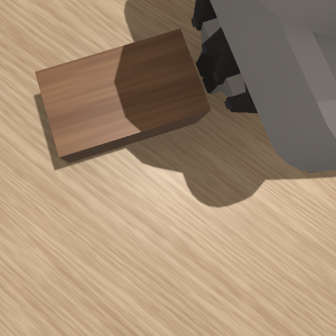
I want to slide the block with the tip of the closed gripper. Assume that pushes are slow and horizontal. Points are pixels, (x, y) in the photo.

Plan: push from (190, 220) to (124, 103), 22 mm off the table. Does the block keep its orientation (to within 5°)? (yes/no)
yes
